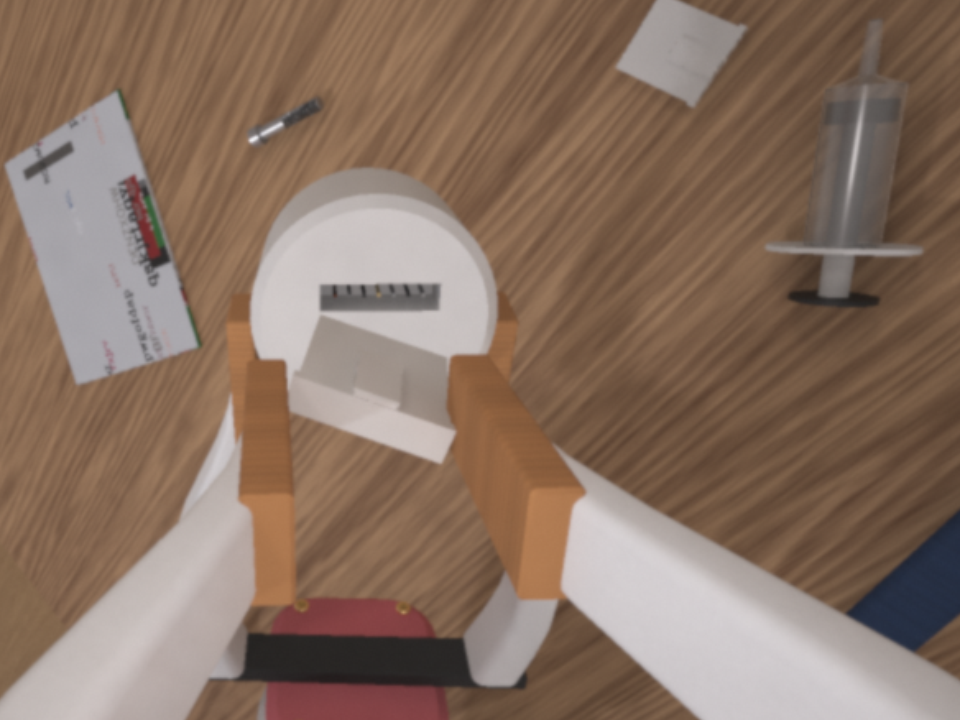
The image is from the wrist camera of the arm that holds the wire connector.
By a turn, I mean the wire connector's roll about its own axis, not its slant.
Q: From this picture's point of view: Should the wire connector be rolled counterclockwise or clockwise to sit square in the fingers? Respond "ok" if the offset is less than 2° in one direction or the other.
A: Counterclockwise

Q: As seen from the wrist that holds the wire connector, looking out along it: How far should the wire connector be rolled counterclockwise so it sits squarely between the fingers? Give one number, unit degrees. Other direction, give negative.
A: 17

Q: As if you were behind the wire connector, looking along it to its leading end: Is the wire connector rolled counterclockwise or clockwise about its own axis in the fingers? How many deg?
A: 17° clockwise
